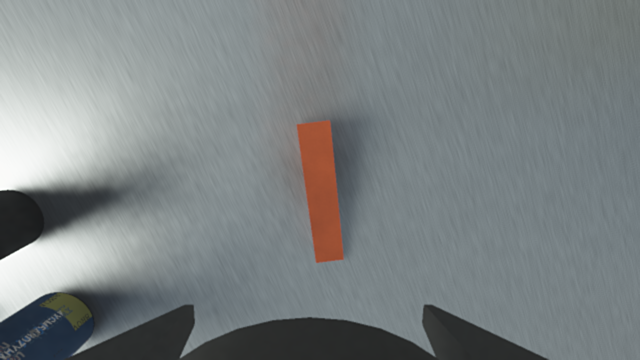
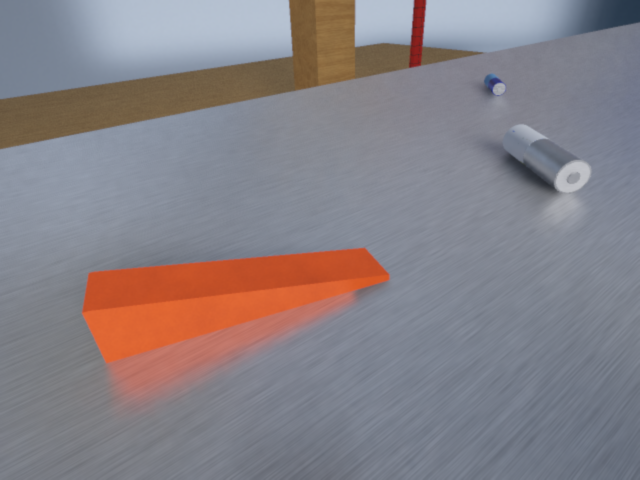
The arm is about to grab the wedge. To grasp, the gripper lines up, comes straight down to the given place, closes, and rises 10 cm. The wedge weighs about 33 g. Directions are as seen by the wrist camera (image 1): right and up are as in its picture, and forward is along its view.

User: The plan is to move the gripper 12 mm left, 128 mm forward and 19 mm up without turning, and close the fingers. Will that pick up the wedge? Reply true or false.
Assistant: true

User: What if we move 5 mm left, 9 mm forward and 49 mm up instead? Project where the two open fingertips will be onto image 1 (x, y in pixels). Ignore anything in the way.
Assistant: [192, 177] and [403, 179]

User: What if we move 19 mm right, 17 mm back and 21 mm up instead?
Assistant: [235, 269] and [502, 270]

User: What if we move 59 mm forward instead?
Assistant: [238, 266] and [387, 267]

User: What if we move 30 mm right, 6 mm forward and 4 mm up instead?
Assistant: [279, 296] and [494, 296]
